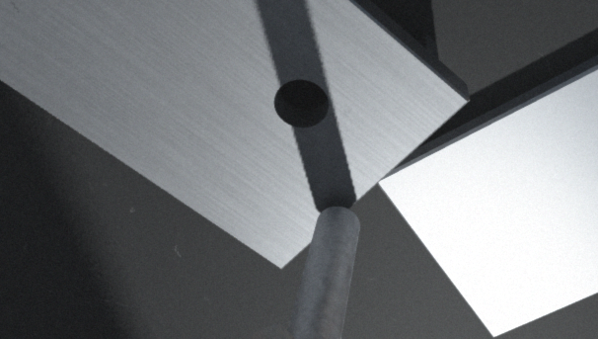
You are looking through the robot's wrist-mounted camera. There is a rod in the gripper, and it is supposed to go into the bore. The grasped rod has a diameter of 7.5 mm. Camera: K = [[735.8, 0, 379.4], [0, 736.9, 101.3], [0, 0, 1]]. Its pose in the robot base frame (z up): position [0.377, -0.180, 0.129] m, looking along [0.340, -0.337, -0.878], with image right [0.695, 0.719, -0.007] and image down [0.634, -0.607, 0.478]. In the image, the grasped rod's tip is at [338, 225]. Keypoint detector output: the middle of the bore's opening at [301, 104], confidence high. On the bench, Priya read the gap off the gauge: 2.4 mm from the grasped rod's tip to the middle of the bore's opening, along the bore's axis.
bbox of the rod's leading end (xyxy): [316, 206, 359, 243]
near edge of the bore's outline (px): [304, 79]
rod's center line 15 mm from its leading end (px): [326, 279]
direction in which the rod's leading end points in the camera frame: [0.07, -0.41, 0.91]
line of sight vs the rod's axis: 34.3°
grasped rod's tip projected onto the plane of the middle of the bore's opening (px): [339, 216]
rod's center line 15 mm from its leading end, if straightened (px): [332, 285]
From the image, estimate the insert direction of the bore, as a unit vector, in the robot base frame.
[0.00, 0.00, -1.00]
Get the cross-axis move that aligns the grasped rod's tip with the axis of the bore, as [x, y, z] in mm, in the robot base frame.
[-19.9, 11.6, 0.0]
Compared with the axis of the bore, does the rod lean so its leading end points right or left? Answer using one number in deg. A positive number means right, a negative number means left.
4.3
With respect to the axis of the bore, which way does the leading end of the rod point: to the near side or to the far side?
far side
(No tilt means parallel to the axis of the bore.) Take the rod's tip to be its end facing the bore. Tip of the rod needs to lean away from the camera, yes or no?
No
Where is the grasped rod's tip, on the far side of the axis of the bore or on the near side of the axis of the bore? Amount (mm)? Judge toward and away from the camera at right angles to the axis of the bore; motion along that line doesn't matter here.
far side, 21 mm
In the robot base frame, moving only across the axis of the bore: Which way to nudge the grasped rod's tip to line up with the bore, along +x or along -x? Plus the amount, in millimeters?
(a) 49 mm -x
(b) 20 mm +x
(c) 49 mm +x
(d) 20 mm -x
d
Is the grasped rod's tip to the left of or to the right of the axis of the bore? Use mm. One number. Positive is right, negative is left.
9
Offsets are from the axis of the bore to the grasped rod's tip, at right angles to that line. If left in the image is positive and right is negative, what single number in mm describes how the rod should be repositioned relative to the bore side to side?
+9 mm
